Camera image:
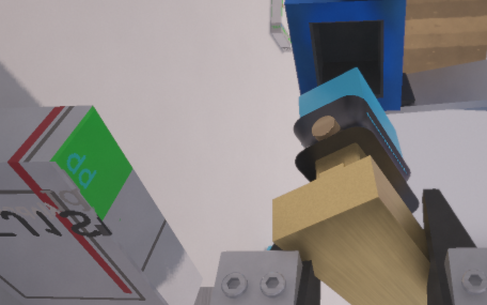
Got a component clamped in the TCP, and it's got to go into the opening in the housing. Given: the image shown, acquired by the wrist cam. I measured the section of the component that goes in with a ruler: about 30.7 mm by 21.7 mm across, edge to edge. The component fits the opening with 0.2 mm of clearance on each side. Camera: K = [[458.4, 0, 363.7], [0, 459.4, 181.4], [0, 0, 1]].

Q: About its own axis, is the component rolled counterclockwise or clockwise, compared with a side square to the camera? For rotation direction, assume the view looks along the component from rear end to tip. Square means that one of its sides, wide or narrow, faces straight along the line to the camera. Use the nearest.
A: Counterclockwise
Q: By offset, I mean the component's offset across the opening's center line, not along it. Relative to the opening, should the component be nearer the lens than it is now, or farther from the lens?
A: Nearer
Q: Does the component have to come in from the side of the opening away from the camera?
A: Yes
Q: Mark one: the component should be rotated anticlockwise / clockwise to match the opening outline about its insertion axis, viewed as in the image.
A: clockwise
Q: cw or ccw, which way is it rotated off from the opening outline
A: ccw
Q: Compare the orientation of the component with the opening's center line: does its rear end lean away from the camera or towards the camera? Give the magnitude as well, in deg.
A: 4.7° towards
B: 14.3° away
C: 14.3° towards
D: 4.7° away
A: A
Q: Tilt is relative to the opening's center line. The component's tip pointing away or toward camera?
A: away
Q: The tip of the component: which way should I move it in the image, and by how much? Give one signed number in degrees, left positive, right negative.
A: -5.9°
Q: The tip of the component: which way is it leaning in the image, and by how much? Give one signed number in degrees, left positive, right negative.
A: 5.9°
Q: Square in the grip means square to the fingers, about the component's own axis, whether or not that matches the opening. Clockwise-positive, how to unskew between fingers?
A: +25.0°
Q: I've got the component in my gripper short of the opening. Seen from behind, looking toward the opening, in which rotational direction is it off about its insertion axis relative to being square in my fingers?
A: Counter-clockwise
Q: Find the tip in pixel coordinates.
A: (348, 111)
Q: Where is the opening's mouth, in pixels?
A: (349, 63)
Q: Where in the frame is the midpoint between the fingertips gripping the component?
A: (372, 193)
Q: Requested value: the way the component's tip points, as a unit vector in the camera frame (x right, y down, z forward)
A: [-0.13, -0.73, 0.66]
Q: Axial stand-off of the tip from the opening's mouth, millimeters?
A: 14 mm
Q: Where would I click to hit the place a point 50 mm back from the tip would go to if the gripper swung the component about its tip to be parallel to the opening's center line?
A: (350, 237)
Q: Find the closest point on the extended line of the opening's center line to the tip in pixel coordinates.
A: (349, 90)
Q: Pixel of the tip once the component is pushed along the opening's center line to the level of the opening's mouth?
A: (348, 85)
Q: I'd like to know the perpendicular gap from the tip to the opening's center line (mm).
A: 10 mm
